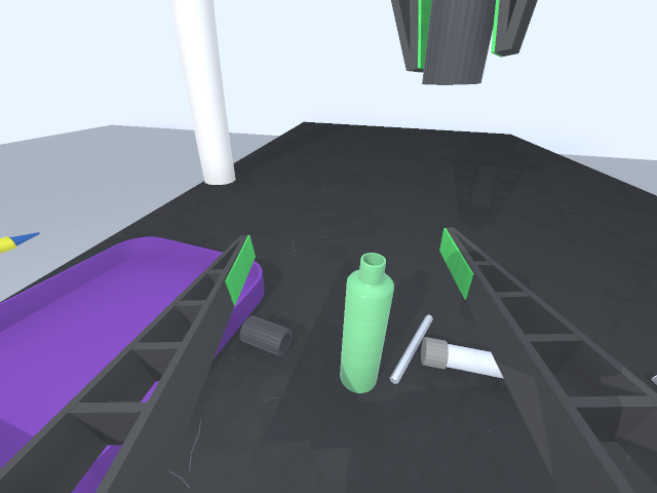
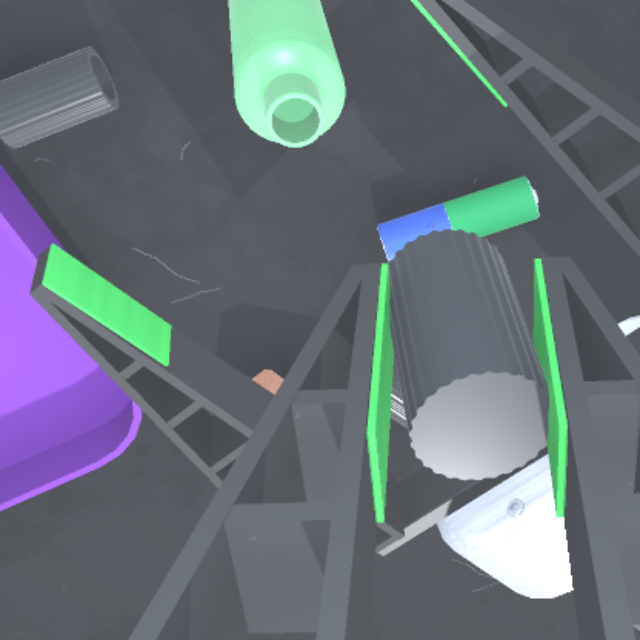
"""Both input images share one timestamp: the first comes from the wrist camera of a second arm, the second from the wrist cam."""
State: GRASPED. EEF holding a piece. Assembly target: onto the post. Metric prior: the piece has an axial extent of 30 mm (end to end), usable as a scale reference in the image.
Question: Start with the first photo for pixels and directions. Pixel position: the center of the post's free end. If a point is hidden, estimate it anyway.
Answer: [373, 259]

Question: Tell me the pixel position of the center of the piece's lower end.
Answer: [450, 83]

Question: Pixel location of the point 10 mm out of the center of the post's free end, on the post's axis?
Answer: [375, 241]

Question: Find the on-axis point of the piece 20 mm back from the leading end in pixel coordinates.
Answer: [464, 3]

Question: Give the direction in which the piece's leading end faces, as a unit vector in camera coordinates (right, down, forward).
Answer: [0.03, 0.85, 0.52]

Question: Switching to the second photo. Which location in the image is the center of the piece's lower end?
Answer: [444, 281]

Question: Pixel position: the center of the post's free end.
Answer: [295, 120]

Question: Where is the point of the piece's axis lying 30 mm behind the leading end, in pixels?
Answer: [483, 427]

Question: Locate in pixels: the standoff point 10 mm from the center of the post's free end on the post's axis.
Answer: [299, 141]

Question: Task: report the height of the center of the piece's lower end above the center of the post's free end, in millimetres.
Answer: 74 mm

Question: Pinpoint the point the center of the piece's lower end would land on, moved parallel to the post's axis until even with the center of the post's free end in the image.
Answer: [373, 86]

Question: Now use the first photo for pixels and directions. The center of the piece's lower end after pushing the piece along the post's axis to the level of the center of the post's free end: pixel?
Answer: [410, 267]

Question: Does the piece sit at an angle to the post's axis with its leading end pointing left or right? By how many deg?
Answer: Right, 3.3°

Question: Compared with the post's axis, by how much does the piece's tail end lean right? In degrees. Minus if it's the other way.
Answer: -3.3

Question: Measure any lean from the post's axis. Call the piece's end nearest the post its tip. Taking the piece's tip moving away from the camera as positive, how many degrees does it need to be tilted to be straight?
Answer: -1.9°

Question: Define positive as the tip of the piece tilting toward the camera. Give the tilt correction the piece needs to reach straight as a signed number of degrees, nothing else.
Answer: 1.9

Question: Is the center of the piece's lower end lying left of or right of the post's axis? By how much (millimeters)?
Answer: Right, 17 mm

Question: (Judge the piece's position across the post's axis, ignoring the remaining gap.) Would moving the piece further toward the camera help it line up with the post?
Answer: No

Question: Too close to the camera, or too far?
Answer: Too close.

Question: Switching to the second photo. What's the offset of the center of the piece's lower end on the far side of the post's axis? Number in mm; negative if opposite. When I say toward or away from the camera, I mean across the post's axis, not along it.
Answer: -3

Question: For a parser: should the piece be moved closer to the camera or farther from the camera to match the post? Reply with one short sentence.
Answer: It should be moved farther from the camera.
